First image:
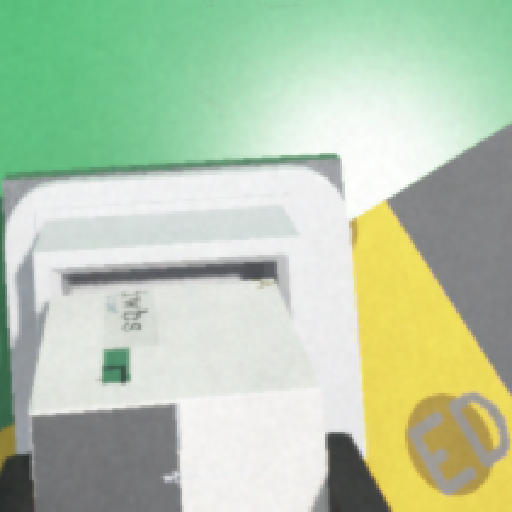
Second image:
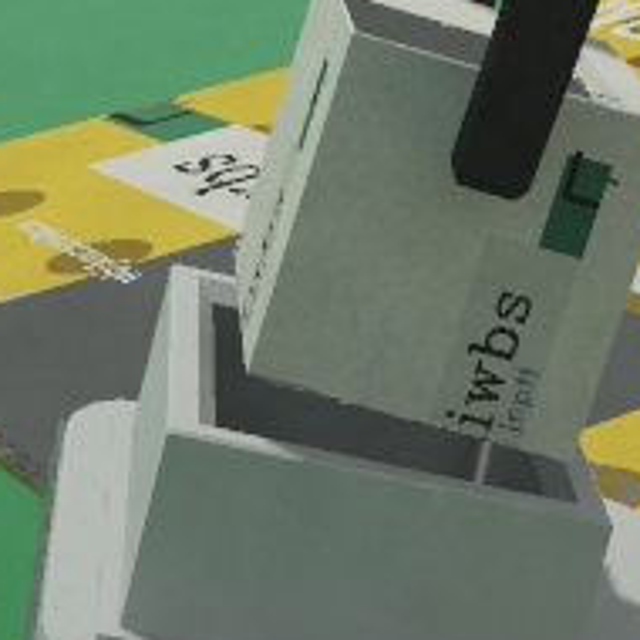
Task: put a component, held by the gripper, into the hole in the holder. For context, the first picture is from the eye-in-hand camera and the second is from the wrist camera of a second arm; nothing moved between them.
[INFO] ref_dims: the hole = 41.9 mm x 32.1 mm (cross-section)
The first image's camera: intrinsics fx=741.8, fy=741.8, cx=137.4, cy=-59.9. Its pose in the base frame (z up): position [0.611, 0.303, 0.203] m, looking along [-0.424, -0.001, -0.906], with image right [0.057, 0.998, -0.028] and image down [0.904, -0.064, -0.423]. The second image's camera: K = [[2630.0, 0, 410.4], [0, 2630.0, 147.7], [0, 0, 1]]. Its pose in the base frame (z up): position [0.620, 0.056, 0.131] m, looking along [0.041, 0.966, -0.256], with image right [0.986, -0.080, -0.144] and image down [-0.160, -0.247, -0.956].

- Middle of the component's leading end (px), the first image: (168, 371)
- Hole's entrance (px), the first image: (174, 357)
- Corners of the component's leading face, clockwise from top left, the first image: (50, 296), (273, 277), (284, 445), (63, 465)
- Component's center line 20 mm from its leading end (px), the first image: (176, 446)
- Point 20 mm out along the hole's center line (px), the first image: (179, 421)
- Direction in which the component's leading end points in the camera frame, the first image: [-0.02, -0.01, 1.00]
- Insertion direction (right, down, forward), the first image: [0.00, 0.04, 1.00]
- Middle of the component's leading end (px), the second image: (390, 353)
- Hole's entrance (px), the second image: (375, 381)
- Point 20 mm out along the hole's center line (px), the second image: (424, 194)
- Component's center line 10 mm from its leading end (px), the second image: (420, 259)
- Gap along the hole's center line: 3.7 mm
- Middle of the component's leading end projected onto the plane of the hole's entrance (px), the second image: (381, 387)
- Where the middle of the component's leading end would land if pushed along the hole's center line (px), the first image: (167, 360)
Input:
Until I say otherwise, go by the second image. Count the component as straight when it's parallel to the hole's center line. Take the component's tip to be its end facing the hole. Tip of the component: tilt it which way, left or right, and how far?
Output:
2.9° to the right
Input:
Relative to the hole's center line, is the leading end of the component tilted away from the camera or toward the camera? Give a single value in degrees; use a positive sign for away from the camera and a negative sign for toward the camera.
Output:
-1.8
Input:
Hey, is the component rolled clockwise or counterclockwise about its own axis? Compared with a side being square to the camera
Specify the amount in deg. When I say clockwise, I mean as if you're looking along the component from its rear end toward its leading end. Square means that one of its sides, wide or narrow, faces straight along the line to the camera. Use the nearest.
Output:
Counterclockwise, 10.0°
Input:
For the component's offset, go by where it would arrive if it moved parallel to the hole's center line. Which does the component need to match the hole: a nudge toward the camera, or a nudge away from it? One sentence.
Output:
It needs a nudge away from the camera.
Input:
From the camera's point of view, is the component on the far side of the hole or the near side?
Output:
The near side
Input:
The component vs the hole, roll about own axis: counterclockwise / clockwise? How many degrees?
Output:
Counterclockwise, 0.4°
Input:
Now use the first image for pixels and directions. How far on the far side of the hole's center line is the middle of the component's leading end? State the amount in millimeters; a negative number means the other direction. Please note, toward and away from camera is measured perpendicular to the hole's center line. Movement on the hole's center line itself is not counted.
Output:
0.6
